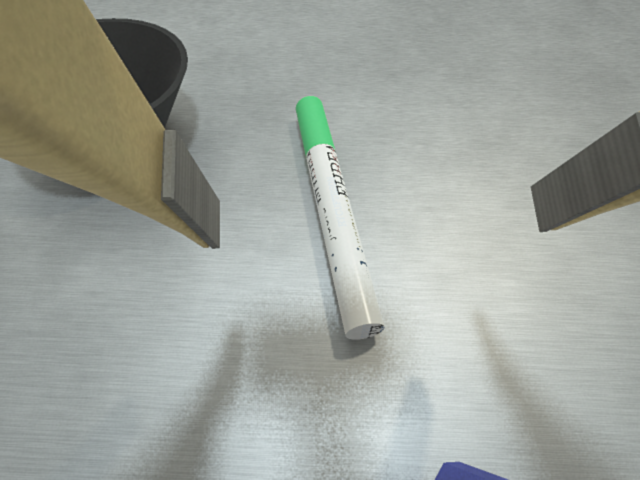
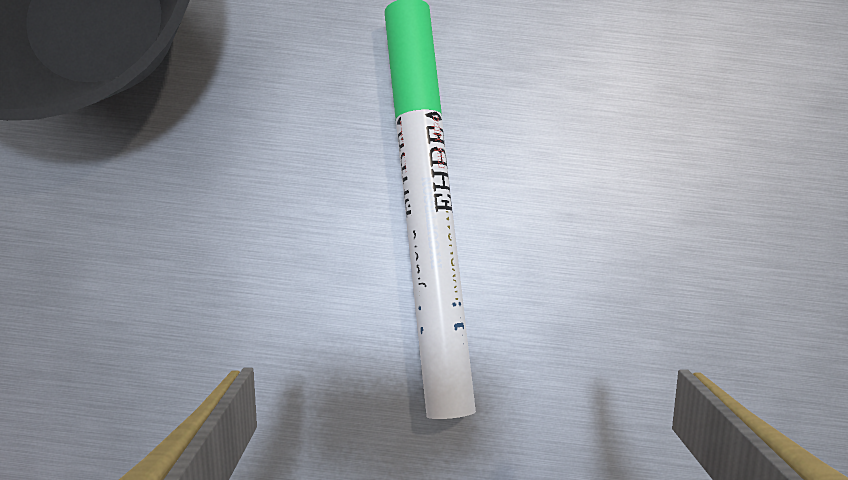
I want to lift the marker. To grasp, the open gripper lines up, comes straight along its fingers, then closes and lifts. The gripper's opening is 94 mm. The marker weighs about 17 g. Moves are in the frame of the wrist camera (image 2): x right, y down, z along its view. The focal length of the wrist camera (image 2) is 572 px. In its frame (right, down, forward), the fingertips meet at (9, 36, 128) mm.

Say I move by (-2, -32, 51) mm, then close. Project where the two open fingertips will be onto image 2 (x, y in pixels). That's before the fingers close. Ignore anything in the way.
(298, 251) and (597, 252)

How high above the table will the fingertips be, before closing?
21 mm

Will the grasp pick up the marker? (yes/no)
no
